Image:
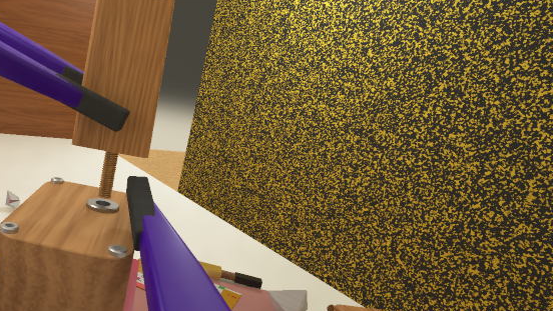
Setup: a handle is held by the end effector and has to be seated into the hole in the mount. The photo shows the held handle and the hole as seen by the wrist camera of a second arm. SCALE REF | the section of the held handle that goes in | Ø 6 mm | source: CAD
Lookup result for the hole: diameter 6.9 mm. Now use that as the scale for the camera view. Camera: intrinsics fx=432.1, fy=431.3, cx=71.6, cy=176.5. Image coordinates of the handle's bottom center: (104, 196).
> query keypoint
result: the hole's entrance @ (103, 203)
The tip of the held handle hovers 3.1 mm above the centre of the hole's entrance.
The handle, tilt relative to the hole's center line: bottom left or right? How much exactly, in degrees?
0°
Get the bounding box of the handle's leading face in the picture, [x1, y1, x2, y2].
[97, 194, 110, 198]
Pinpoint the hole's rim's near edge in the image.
(102, 205)
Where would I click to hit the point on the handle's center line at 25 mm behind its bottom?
(113, 140)
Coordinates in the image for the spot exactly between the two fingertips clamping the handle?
(133, 117)
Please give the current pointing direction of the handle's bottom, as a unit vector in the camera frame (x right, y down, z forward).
[-0.14, 0.96, 0.26]
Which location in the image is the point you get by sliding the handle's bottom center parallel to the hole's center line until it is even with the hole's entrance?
(103, 203)
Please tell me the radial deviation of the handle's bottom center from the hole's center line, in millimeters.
0 mm
